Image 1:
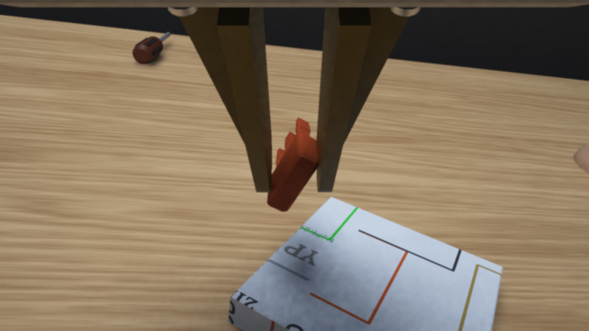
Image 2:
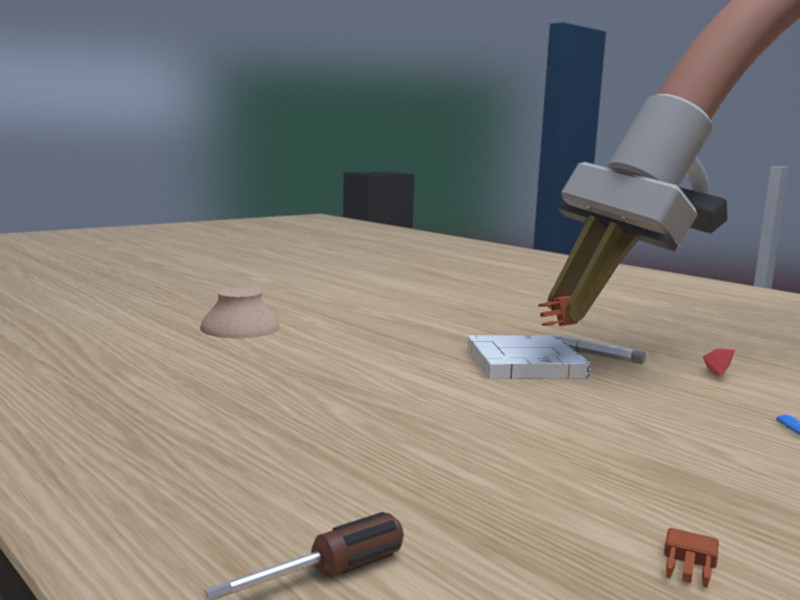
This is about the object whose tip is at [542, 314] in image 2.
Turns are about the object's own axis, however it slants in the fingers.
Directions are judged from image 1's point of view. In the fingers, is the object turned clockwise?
Yes
